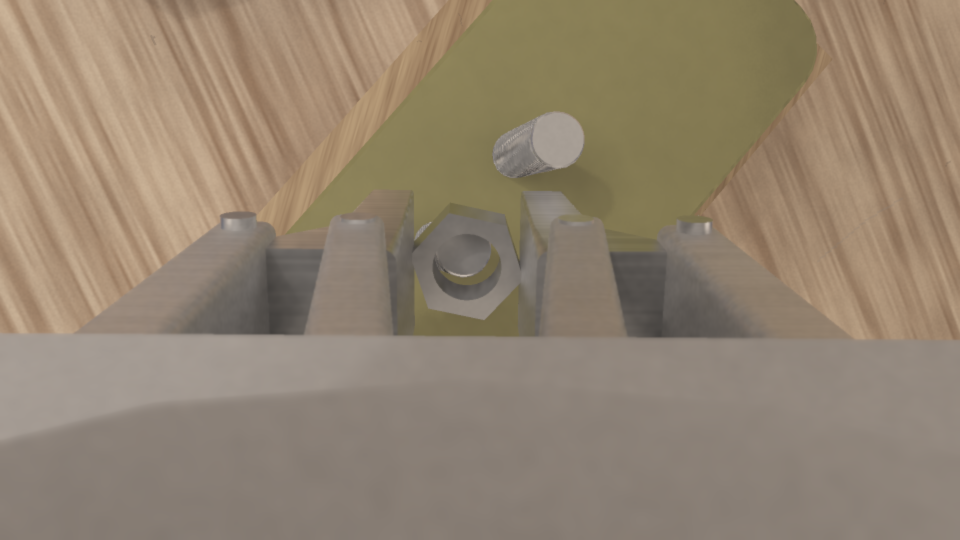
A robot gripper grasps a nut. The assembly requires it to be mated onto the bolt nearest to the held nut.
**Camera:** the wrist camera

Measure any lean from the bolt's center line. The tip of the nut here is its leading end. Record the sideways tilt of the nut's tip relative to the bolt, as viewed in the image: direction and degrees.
Right, 9°

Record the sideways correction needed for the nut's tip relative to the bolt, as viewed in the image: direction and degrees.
Left, 9°

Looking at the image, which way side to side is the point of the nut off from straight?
Right

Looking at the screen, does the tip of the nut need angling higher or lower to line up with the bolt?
Lower

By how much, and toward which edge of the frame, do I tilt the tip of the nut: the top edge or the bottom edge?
13° toward the bottom edge

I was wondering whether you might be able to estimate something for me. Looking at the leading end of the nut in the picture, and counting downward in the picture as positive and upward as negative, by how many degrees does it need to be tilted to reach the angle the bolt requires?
+13°

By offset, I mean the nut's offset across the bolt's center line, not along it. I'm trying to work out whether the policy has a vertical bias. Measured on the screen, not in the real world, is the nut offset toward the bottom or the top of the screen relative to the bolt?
Bottom
